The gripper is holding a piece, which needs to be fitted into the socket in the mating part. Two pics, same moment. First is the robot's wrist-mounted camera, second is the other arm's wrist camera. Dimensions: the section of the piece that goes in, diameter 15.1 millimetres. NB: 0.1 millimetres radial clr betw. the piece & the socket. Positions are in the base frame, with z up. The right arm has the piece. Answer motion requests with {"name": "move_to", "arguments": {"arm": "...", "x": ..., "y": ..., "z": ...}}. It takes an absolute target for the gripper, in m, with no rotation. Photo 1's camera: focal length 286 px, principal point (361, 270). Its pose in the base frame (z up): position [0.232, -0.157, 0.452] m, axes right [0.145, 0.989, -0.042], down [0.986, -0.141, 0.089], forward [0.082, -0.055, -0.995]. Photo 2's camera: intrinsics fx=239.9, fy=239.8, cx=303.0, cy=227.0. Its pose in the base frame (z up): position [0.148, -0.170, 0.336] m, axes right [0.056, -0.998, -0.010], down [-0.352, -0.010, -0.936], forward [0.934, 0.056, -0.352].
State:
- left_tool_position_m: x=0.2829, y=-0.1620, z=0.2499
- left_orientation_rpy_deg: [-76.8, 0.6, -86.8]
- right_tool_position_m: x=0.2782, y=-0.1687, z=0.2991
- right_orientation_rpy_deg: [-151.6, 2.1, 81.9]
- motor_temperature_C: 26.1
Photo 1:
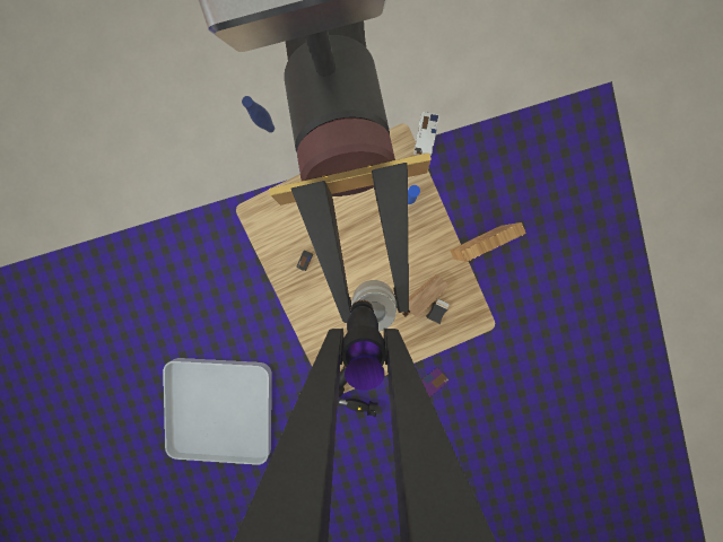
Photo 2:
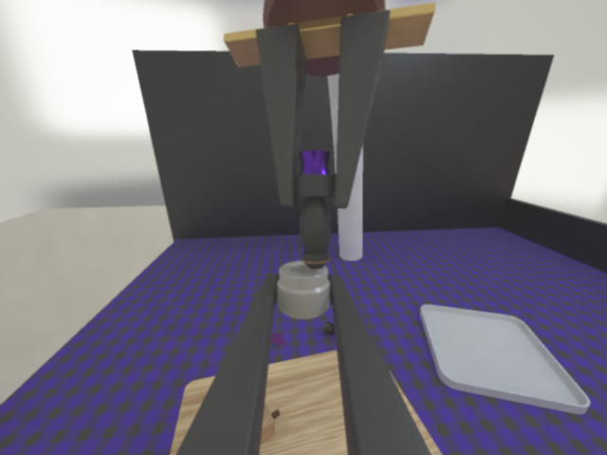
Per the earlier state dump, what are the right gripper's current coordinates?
x=0.2782, y=-0.1687, z=0.2991
